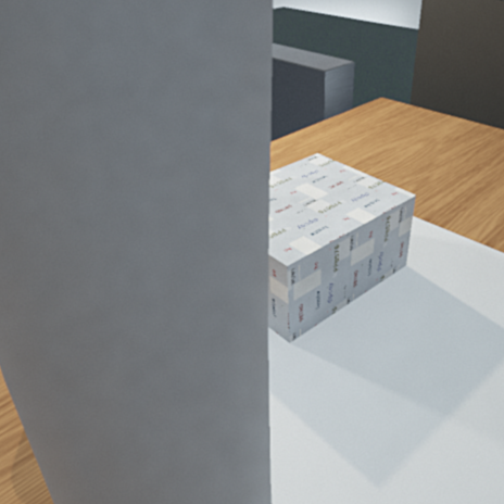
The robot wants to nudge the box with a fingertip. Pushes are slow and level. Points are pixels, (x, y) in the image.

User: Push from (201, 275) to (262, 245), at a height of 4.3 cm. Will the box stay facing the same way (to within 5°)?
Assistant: Yes
